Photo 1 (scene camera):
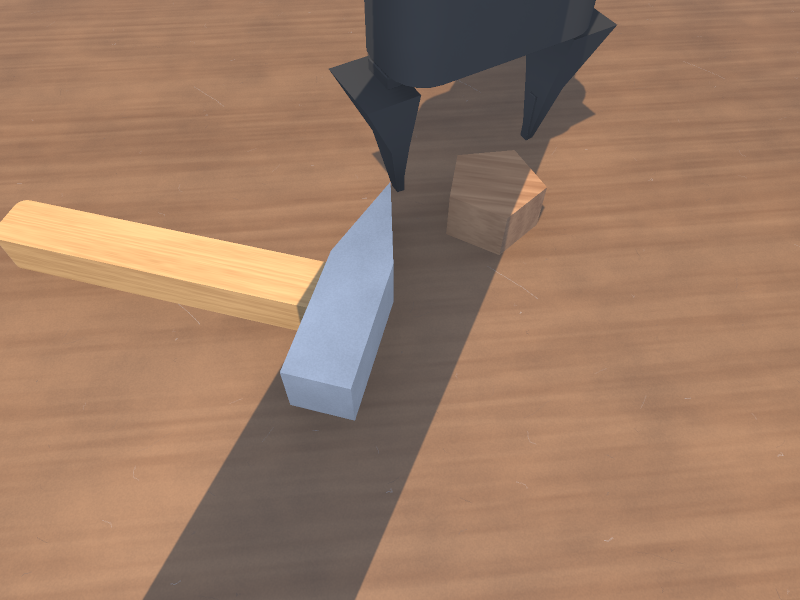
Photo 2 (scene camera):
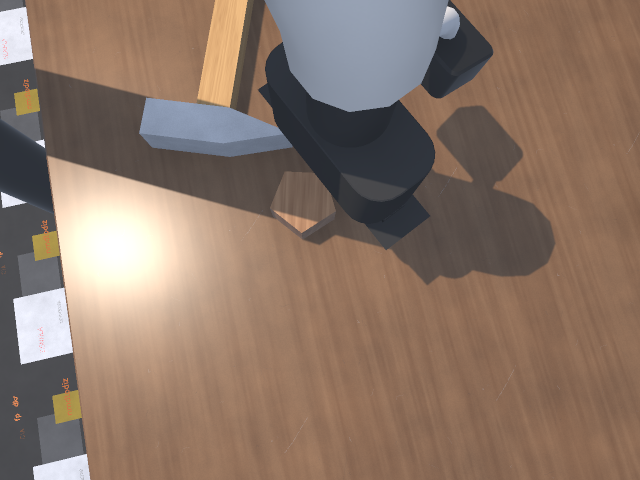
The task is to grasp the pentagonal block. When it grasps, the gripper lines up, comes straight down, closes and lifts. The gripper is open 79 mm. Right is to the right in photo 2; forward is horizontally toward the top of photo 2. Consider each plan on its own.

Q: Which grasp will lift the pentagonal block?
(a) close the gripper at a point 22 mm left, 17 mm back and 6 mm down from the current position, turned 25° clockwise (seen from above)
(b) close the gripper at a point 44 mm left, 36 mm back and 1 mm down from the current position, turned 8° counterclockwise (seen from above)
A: (a)

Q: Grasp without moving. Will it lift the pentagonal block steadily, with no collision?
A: No.

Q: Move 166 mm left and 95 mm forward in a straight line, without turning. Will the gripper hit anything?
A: Yes.

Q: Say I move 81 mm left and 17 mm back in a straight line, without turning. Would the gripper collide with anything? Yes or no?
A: Yes

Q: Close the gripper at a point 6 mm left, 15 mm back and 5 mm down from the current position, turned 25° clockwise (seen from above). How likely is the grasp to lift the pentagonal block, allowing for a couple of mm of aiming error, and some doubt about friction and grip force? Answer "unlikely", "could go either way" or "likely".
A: likely

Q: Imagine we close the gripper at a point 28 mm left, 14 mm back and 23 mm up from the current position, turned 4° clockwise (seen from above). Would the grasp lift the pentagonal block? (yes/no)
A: no

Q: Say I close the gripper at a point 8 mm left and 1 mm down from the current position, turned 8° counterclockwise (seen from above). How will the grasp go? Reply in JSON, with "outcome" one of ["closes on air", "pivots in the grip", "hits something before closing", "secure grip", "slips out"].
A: {"outcome": "hits something before closing"}

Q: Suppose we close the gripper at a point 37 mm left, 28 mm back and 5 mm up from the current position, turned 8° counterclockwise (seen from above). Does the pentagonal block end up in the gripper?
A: Yes.

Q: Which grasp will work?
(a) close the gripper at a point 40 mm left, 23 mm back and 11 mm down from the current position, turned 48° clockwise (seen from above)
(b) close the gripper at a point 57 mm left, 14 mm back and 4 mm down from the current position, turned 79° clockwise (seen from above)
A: (a)
